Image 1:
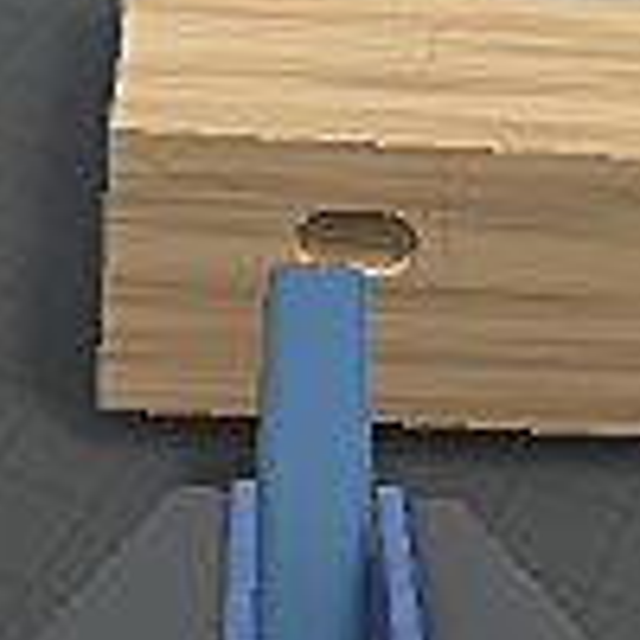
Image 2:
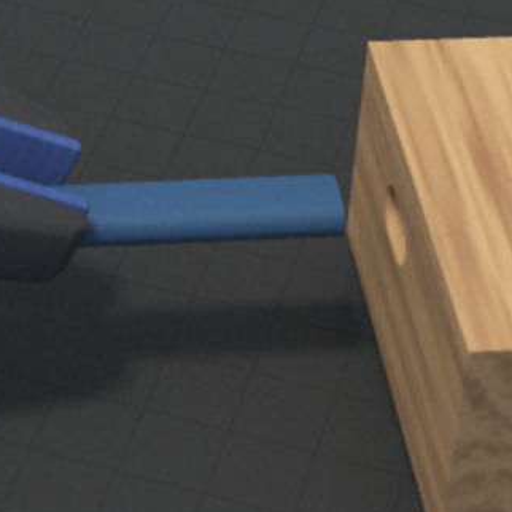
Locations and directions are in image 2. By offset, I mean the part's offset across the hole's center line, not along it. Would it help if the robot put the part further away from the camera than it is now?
No
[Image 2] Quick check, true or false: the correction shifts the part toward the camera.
True
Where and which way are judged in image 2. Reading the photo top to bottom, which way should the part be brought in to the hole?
Toward the bottom
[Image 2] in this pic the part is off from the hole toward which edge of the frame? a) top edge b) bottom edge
a
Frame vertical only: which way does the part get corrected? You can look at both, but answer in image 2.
Toward the bottom
